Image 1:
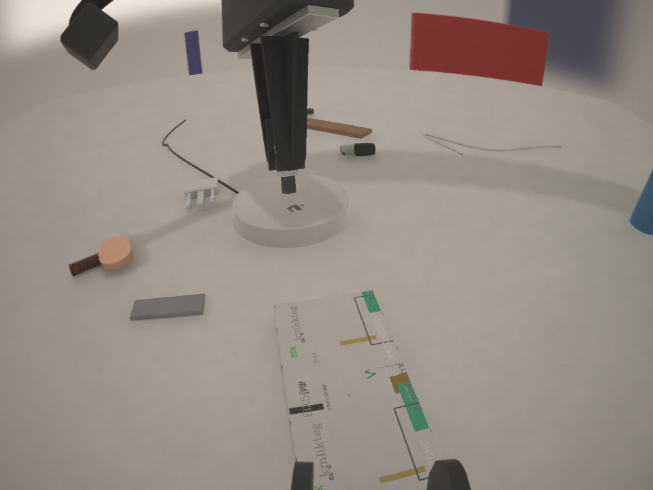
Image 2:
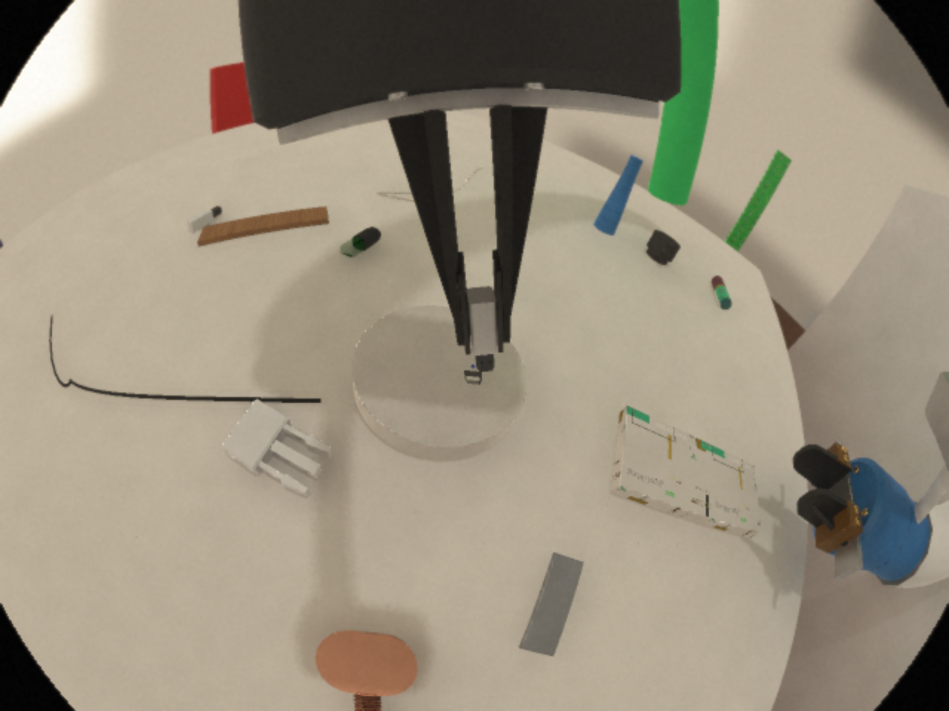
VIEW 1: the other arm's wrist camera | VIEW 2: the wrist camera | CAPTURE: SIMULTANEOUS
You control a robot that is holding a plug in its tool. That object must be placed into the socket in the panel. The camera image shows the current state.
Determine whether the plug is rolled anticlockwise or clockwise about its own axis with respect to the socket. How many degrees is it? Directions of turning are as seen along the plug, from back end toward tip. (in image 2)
2.6° anticlockwise
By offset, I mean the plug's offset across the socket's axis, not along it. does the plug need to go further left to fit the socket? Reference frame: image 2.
yes
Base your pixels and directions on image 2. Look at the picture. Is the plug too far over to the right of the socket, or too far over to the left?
right
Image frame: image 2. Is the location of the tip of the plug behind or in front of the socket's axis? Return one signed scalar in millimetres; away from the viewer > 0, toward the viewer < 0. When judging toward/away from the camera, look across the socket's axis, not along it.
-3.5
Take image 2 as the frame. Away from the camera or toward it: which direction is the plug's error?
Toward the camera.
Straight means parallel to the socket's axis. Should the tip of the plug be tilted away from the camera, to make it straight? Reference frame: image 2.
Yes
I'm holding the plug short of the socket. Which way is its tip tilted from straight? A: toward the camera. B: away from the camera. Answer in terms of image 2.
A
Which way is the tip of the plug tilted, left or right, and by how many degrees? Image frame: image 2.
Right, 18.0 degrees
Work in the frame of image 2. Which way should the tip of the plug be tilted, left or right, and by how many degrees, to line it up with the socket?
Left, 18.0 degrees
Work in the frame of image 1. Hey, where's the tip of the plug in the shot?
[288, 193]
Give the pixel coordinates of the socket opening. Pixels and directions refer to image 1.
[294, 208]
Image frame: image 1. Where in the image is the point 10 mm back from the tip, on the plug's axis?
[287, 178]
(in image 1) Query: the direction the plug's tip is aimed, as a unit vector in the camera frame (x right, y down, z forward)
[0.05, 0.95, 0.30]
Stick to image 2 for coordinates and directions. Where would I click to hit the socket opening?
[473, 377]
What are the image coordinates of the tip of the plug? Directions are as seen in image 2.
[485, 366]
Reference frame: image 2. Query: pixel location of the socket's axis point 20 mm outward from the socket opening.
[483, 350]
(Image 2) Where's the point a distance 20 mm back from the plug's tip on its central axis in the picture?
[483, 330]
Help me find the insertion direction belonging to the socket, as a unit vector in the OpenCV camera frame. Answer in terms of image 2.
[-0.22, 0.64, 0.73]
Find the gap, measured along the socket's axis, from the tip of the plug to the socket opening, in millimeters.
14.6
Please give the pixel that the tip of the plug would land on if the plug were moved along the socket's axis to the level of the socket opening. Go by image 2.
[477, 385]
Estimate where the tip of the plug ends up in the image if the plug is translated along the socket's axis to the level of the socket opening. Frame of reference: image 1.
[290, 211]
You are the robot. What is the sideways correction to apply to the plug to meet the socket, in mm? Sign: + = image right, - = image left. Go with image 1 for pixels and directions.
+3.0 mm
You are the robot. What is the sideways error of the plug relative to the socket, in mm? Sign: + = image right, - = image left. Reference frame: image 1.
-3.0 mm
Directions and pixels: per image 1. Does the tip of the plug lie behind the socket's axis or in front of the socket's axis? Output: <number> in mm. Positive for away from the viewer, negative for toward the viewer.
-3.9
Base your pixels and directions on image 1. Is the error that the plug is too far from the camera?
No
